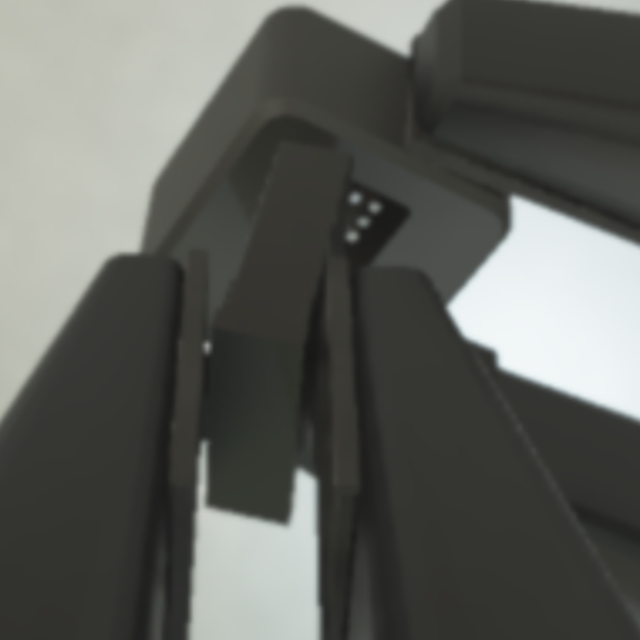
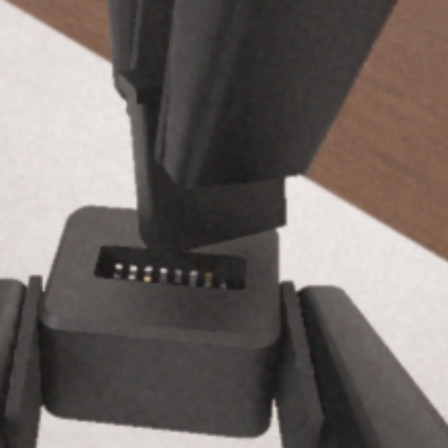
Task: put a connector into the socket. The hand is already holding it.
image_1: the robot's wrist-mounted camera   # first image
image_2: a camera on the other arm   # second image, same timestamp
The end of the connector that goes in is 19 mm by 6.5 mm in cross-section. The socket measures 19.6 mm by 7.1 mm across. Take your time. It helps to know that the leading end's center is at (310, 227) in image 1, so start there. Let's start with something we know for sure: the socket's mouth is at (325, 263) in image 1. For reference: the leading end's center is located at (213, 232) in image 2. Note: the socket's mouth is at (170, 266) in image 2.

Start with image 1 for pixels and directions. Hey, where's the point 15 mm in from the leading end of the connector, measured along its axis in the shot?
(274, 350)

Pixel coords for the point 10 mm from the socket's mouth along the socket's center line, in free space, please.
(321, 341)

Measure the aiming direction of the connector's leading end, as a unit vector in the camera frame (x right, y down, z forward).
[0.26, -0.52, 0.81]

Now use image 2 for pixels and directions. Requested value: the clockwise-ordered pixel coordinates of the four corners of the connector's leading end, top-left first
(138, 236), (267, 206), (289, 227), (154, 259)

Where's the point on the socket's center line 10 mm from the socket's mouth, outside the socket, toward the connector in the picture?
(172, 203)

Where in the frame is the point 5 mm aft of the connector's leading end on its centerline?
(211, 198)

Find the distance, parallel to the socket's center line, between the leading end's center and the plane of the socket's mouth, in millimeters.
2.9 mm

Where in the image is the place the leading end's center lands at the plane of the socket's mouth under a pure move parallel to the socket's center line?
(212, 250)

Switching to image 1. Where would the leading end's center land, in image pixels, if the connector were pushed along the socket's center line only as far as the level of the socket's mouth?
(312, 206)

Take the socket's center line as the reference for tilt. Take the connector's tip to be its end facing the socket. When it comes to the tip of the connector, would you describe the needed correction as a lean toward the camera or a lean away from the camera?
Away

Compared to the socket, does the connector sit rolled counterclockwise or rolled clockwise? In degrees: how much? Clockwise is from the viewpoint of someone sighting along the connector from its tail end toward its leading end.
26 degrees counterclockwise

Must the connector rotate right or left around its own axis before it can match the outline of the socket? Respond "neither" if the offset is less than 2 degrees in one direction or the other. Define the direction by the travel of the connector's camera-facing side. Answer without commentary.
right

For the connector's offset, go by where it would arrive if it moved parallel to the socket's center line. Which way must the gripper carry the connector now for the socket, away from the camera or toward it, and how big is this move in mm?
Away from the camera, 6.7 mm.

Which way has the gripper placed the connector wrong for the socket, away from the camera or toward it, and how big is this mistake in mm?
Toward the camera, 6.7 mm.

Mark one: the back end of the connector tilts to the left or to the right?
left

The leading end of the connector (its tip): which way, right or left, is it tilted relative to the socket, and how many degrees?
Right, 9°

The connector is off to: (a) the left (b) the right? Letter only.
a
